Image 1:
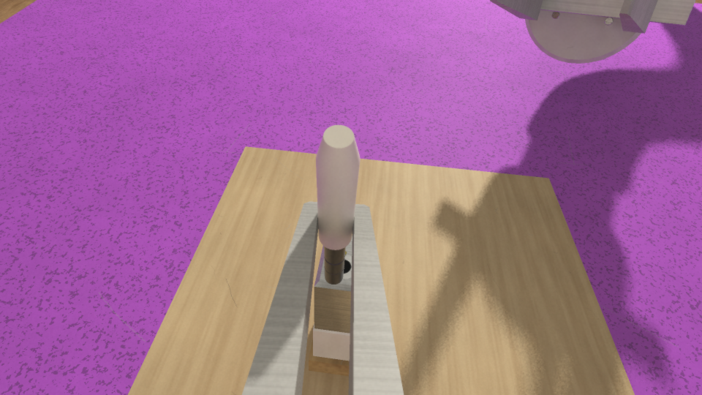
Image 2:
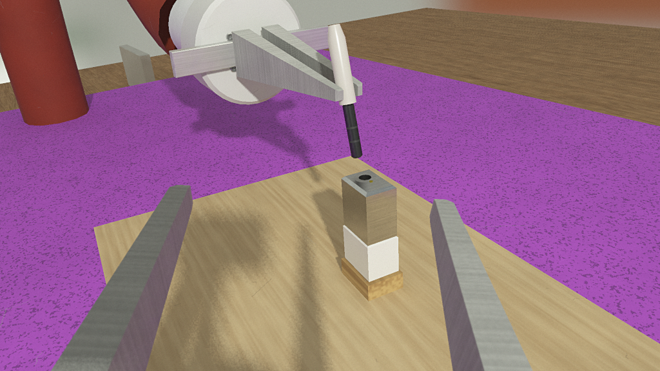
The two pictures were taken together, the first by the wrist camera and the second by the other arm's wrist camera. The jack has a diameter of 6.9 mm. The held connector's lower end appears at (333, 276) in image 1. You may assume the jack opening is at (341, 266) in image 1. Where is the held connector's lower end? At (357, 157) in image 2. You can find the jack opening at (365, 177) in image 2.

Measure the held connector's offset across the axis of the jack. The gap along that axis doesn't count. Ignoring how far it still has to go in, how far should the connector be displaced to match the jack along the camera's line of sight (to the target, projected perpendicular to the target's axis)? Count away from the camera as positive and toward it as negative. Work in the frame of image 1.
+10.5 mm

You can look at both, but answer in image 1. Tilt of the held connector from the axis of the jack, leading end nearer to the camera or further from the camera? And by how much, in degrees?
13° further

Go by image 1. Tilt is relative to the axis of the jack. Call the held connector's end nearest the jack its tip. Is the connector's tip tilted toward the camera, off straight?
No.
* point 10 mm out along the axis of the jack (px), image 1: (343, 249)
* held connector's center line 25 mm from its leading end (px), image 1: (335, 243)
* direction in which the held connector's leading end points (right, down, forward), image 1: [-0.05, 0.55, 0.83]
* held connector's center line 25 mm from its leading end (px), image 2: (349, 112)
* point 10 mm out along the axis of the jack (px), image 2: (364, 160)
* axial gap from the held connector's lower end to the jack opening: 7.7 mm
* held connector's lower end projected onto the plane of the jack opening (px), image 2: (357, 169)
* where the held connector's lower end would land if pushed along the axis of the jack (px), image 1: (333, 289)
